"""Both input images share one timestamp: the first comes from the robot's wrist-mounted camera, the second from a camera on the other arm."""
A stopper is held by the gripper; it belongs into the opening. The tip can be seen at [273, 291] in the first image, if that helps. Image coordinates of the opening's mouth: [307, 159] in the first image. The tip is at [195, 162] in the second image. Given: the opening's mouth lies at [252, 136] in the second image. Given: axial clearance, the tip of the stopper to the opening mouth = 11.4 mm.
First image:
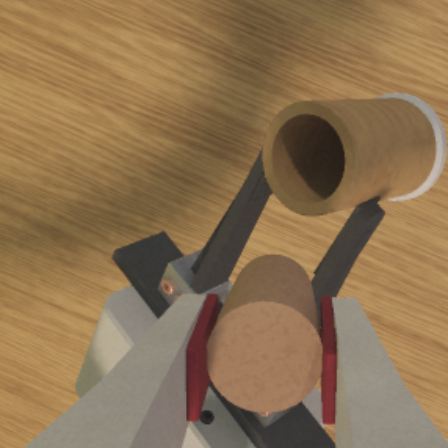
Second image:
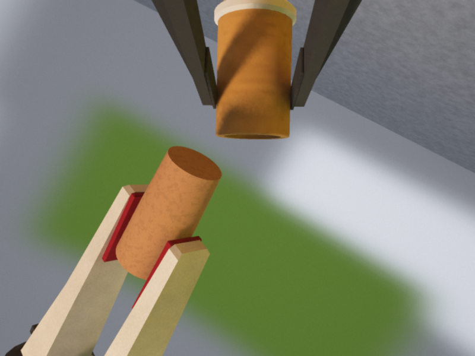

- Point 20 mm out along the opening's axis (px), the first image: [260, 165]
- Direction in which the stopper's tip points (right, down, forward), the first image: [0.00, -0.21, 0.98]
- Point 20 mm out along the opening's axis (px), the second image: [251, 184]
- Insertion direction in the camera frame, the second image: [0.02, -1.00, -0.03]
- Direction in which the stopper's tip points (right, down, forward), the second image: [0.47, -0.80, -0.38]
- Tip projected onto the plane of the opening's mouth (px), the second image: [196, 129]
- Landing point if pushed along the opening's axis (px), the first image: [298, 282]
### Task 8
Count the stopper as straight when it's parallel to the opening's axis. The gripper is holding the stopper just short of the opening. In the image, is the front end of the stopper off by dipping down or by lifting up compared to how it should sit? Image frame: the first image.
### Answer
up
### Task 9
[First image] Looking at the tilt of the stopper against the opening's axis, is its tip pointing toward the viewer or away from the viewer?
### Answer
Away
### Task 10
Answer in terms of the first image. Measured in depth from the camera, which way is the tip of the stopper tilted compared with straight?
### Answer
Away from the camera
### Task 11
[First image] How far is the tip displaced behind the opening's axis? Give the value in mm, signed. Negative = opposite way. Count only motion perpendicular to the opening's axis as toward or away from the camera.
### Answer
12.6
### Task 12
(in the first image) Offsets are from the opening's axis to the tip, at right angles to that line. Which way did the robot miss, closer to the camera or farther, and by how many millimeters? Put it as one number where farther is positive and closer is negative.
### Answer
+12.6 mm
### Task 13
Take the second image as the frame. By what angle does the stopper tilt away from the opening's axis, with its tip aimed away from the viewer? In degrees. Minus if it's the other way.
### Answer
-24
